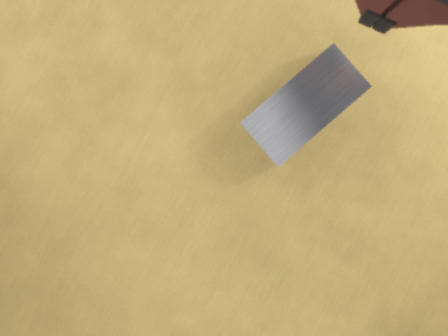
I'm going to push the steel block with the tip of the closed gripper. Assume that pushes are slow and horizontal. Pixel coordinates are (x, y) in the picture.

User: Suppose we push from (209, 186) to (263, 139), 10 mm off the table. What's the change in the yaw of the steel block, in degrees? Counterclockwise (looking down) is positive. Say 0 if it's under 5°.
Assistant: 0
